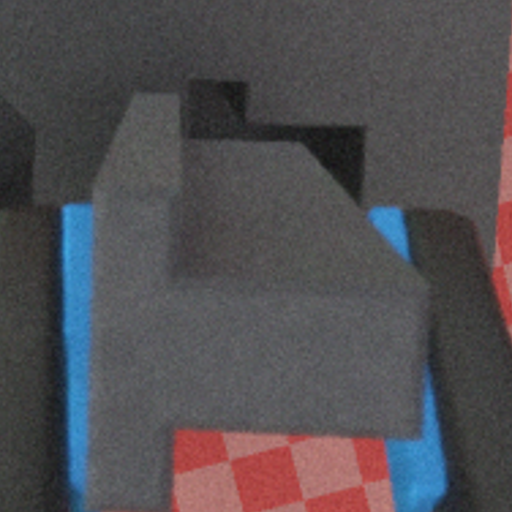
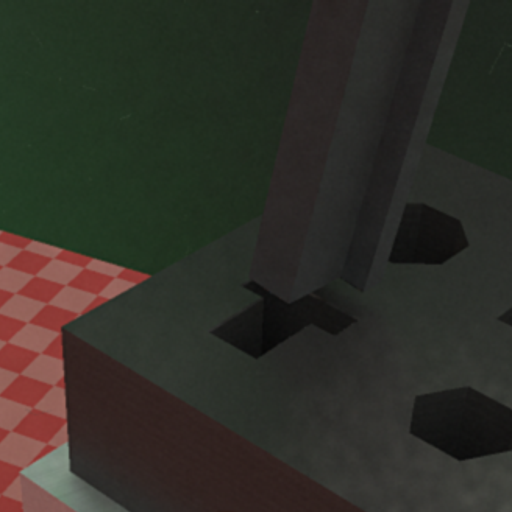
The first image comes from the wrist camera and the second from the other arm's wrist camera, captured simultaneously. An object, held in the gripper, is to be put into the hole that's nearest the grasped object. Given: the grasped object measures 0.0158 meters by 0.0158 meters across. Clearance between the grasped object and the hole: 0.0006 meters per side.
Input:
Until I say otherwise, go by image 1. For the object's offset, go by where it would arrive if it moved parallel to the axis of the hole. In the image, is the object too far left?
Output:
Yes
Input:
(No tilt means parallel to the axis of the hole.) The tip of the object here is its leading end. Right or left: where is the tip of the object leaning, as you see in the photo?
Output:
right
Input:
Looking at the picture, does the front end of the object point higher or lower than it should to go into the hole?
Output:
lower
